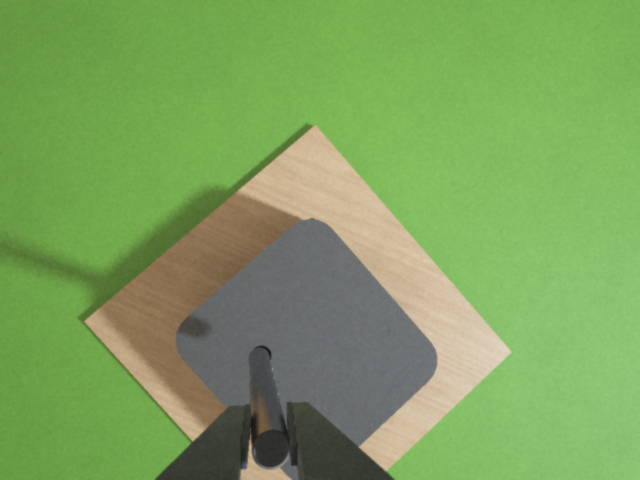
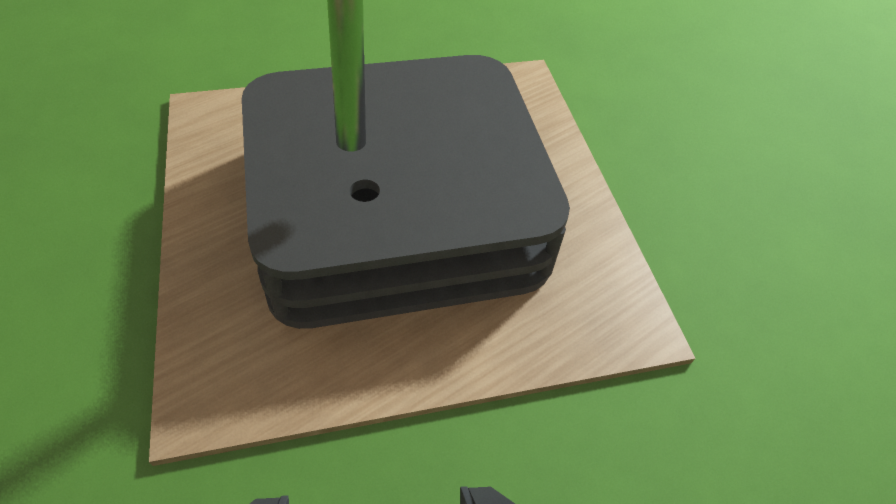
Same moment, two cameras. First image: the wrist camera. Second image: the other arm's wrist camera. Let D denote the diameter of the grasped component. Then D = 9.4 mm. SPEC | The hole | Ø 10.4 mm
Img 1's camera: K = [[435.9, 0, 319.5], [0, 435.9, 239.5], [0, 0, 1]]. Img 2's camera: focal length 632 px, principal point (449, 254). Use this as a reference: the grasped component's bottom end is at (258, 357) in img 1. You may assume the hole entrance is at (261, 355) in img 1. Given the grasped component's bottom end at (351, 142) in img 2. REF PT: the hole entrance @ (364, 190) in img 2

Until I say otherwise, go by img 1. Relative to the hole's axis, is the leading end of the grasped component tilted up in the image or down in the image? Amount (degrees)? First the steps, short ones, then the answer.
Leading end at (258, 357)
50 mm back along its center line: (263, 389)
If it were straight, that would be at (250, 392)
The difference has a component of 2.5 px up in the image
At about 2.91 px/mm, that's 2.5 / 2.91 = 0.9 mm
Its tail end leans asin(0.9 / 50) = 1° that way, so its leading end points down in the image
Answer: Down, 1°
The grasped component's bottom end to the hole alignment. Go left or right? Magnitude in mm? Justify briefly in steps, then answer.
Leading end at (258, 357), hole at (261, 355)
Gap along the axis ≈ 20.5 mm
Pushed straight in, it lands at (261, 348)
Its miss has a component of 0.2 px left
Scale that way ≈ 1.99 px/mm
Offset = 0.2 / 1.99 = 0.1 mm
Answer: Right, 0.1 mm
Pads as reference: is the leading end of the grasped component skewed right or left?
Left
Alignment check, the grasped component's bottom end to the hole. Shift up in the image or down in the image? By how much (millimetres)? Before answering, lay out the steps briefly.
Leading end at (258, 357), hole at (261, 355)
Gap along the axis ≈ 20.5 mm
Pushed straight in, it lands at (261, 348)
Its miss has a component of 7.7 px up in the image
Scale that way ≈ 1.98 px/mm
Offset = 7.7 / 1.98 = 3.9 mm
Answer: Down, 3.9 mm
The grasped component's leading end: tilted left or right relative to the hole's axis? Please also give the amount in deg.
Left, 5°
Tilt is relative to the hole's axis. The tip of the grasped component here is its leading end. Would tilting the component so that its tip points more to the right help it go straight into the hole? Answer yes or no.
yes
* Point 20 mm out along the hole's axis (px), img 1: (259, 366)
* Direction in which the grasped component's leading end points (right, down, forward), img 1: [-0.17, 0.04, 0.98]
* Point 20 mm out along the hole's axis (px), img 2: (361, 147)
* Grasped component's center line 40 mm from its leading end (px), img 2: (346, 24)
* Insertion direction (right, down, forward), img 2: [-0.06, 0.60, 0.79]
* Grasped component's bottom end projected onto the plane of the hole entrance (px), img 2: (355, 186)
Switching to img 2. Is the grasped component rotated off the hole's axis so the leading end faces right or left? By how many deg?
Left, 2°
